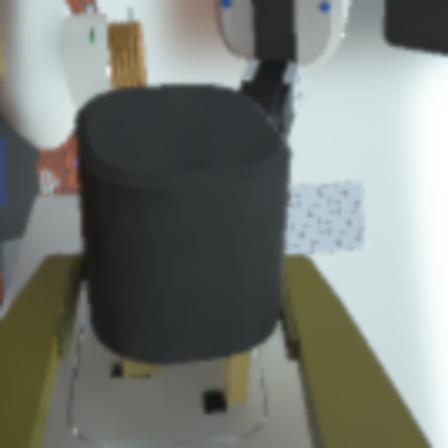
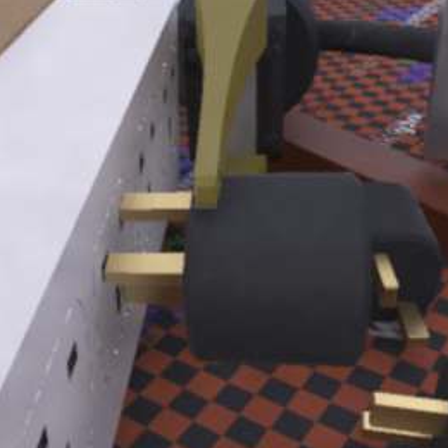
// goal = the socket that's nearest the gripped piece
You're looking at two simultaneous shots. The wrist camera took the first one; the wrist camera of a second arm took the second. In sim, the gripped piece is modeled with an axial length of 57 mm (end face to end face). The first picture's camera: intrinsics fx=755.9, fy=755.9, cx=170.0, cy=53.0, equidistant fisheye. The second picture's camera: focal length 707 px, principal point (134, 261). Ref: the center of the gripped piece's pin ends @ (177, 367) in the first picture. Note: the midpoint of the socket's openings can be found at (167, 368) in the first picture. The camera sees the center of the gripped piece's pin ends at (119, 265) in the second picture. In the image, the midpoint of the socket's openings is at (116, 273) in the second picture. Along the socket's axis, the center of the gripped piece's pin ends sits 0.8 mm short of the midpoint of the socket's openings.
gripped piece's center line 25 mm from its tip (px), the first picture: (177, 271)
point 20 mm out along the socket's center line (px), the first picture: (161, 294)
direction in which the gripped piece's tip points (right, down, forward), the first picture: [0.00, 0.95, 0.30]
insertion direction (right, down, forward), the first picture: [0.05, 0.95, 0.30]
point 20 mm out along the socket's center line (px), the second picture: (197, 277)
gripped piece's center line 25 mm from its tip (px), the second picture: (221, 266)
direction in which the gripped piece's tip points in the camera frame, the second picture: [-0.98, -0.01, 0.19]
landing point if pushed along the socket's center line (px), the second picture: (116, 265)
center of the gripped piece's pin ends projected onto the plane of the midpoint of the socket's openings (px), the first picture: (177, 369)
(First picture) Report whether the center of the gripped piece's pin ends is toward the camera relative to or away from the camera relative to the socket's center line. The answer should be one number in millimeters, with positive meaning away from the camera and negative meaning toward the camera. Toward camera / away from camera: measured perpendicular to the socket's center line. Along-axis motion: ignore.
0
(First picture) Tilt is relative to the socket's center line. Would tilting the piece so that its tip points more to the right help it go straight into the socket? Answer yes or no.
yes
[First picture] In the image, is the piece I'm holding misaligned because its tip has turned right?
No
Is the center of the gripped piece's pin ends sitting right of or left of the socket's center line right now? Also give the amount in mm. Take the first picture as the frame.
right, 2 mm
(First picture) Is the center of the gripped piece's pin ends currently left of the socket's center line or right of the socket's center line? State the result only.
right
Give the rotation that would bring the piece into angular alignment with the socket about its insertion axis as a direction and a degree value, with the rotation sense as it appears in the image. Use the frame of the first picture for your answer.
clockwise 9.6 deg
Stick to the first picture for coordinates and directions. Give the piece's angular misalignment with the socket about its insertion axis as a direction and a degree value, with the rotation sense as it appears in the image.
anticlockwise 9.6 deg
